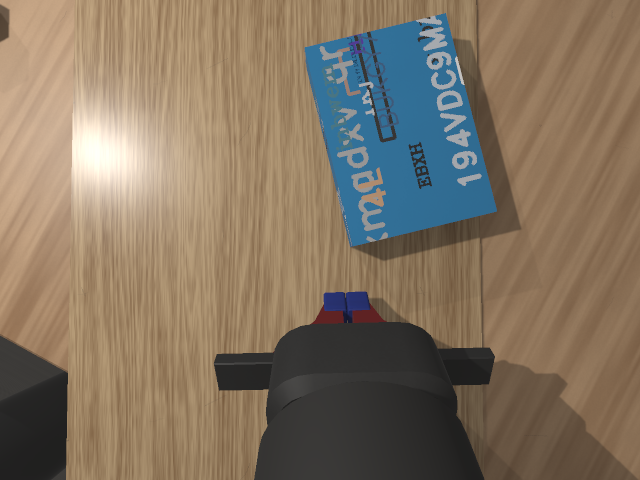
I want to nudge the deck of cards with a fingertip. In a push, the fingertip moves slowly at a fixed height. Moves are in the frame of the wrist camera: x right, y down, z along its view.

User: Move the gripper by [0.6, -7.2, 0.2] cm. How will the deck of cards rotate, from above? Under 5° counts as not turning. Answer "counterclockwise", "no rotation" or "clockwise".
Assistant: clockwise

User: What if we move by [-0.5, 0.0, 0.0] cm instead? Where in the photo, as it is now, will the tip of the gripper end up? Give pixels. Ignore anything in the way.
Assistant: [334, 299]

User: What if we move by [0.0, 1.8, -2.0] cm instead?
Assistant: [348, 347]

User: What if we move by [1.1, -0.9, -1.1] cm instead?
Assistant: [370, 284]
